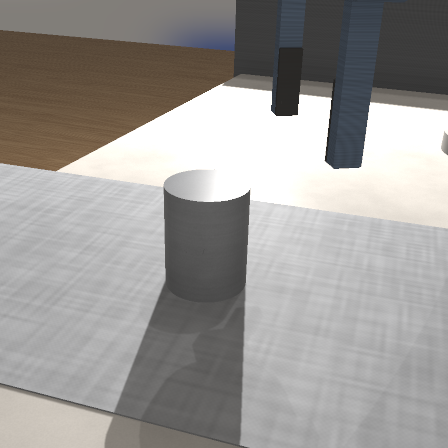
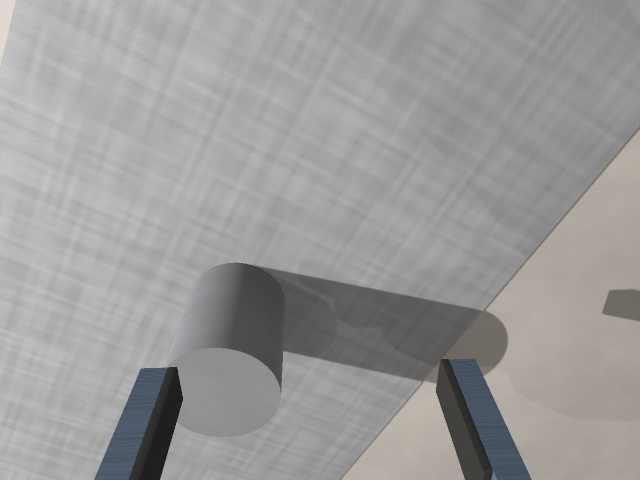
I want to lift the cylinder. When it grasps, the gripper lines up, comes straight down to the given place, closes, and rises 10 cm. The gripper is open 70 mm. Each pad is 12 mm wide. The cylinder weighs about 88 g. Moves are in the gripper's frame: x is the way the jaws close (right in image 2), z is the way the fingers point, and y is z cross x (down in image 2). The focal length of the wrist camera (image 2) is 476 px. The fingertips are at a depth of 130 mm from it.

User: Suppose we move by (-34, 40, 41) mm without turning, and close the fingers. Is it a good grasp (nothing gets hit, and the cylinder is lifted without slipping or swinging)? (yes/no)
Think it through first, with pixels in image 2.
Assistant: Open fingertips: (129, 383) and (311, 378)
Their height above the table: 54 mm
Way in: clear.
The fingers overlap it by 6 mm from their tips.
Width at the pads: 45 mm
Once gripped, the pads press on it head-on.
Weight: about 88 g
Center of mass: (230, 343), 2 mm horizontally from the middle of where it's gripped
The pads can hold that.
Answer: yes
